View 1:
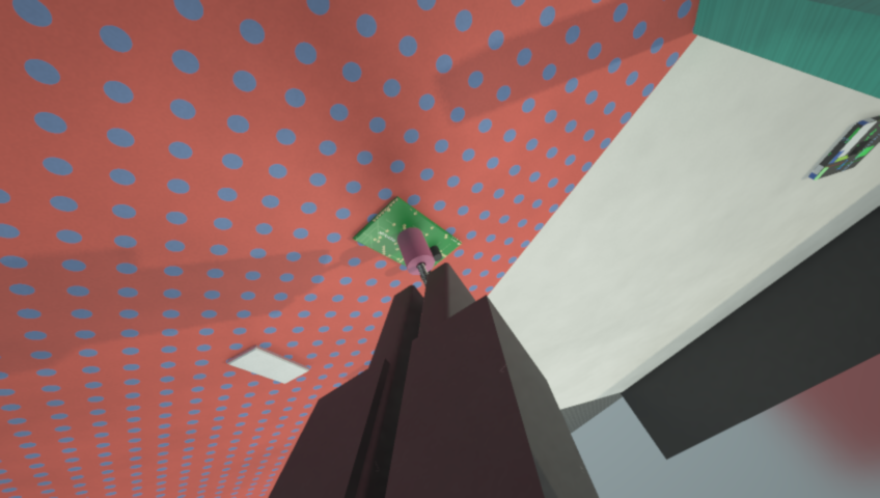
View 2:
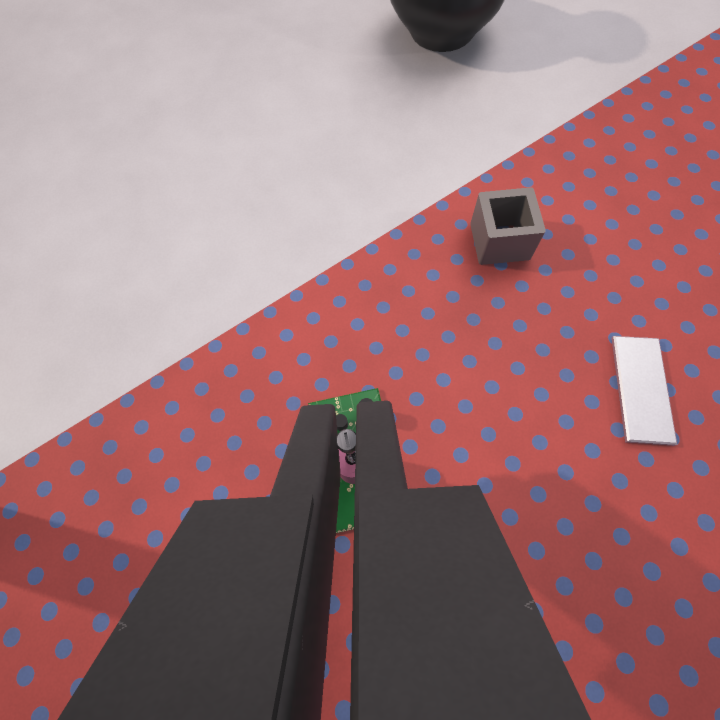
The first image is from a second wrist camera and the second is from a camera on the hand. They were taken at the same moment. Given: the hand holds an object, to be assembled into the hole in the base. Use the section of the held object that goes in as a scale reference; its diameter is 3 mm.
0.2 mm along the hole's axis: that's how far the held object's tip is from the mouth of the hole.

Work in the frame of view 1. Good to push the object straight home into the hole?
Yes. It's lined up and straight, so slide it straight in.
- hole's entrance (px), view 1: [421, 265]
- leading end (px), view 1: [420, 266]
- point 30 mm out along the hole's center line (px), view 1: [447, 330]
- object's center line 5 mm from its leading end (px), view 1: [424, 275]
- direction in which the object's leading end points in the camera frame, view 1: [-0.34, -0.68, 0.65]
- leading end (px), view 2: [352, 457]
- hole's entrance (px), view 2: [351, 458]
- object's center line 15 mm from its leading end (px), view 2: [349, 447]
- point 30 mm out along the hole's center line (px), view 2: [344, 436]
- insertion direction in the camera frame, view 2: [0.04, 0.37, 0.93]
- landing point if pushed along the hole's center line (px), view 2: [352, 457]
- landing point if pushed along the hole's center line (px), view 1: [420, 265]

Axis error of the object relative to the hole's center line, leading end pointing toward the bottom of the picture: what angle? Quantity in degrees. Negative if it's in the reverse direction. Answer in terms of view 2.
0

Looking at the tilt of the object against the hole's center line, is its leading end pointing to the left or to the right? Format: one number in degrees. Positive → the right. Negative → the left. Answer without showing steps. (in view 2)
0
